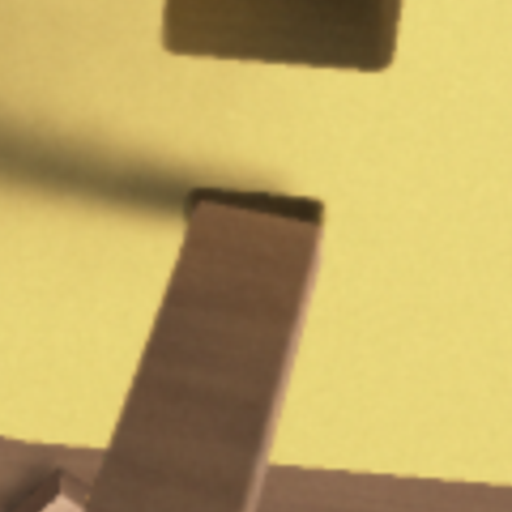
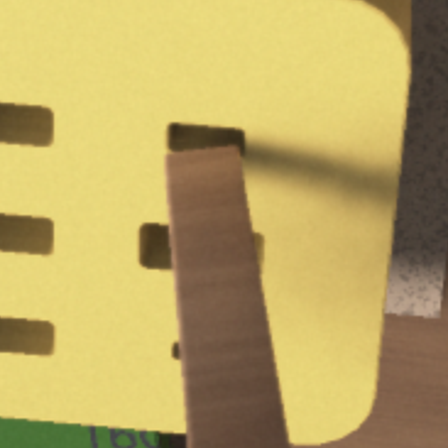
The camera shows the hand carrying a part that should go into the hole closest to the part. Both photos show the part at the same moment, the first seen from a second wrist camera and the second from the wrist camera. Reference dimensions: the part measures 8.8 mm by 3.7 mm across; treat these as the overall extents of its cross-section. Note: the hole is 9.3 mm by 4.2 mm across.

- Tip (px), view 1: (258, 235)
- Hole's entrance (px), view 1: (254, 220)
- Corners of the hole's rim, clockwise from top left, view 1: (190, 188), (325, 200), (317, 251), (184, 239)
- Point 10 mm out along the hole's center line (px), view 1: (261, 321)
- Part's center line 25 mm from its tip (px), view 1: (172, 505)
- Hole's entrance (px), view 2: (205, 141)
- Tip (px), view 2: (201, 162)
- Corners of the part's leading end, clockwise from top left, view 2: (163, 153), (238, 145), (239, 170), (164, 179)
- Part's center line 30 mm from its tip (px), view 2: (227, 364)
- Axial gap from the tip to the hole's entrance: 2.8 mm
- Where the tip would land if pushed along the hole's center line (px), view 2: (205, 147)
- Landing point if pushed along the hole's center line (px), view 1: (256, 209)
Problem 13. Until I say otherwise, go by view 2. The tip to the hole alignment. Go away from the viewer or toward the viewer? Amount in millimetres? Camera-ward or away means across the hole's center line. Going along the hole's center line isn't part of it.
Toward, 0.9 mm
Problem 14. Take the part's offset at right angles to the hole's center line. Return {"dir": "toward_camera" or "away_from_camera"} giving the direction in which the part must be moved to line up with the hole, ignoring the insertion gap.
{"dir": "toward_camera"}
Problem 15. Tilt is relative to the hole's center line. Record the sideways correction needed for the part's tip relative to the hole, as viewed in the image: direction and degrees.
Right, 14°
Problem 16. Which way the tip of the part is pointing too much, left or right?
It points too much to the left.
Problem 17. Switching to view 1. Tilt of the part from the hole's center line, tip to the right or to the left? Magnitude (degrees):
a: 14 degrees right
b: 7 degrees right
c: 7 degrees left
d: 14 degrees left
a
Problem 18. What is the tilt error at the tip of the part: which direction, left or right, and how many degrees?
Right, 14°
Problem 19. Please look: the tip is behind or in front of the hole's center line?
In front
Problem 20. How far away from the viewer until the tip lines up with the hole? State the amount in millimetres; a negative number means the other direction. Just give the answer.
0.9
